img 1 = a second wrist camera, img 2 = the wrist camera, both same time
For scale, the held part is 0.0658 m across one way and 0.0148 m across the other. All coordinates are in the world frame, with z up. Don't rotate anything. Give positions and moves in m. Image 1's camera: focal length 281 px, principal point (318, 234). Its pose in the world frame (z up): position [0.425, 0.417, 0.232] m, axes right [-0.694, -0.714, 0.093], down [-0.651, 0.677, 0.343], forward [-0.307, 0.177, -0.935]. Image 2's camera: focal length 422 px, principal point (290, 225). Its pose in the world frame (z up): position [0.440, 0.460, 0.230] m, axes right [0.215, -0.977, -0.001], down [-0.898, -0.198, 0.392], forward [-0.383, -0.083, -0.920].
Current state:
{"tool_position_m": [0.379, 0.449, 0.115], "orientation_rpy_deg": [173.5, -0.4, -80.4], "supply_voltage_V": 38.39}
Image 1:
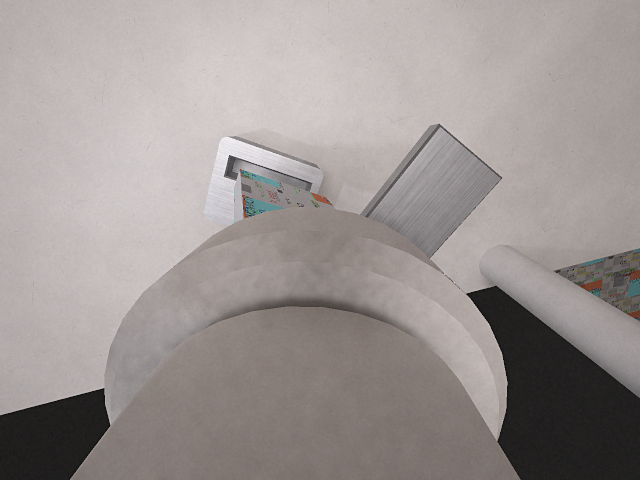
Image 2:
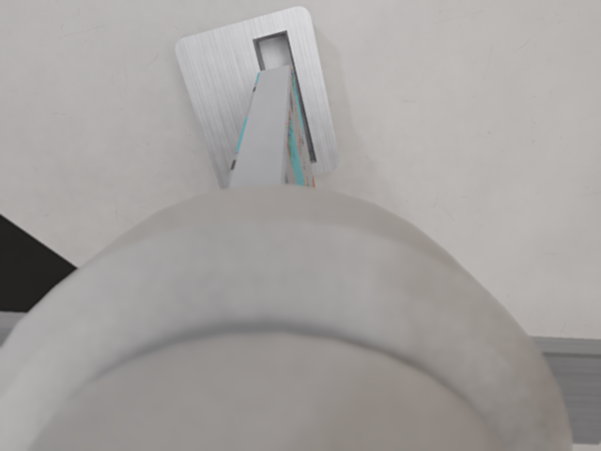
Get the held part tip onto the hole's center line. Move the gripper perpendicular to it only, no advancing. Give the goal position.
[0.390, 0.454, 0.115]
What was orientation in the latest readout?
[173.5, -0.4, -80.4]
